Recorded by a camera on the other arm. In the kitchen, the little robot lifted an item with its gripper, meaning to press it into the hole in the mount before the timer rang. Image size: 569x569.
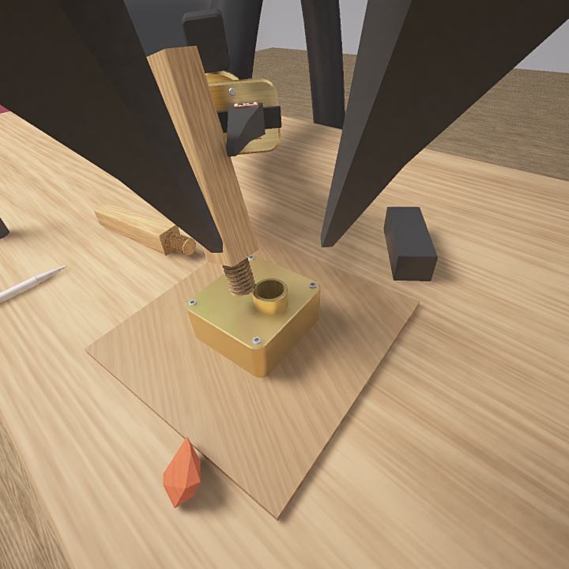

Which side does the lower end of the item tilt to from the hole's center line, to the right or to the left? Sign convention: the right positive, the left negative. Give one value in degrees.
7

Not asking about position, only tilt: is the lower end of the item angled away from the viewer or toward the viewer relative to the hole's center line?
toward

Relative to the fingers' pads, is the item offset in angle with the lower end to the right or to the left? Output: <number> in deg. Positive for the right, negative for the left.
8

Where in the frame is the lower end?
(243, 290)

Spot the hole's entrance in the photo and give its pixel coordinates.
(270, 289)

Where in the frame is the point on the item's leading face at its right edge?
(255, 287)

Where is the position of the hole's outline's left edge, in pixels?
(255, 291)

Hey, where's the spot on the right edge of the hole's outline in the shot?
(283, 287)

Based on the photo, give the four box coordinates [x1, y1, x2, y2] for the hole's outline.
[255, 279, 284, 299]

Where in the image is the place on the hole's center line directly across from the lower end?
(269, 286)

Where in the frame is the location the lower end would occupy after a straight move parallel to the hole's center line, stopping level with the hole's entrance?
(244, 292)
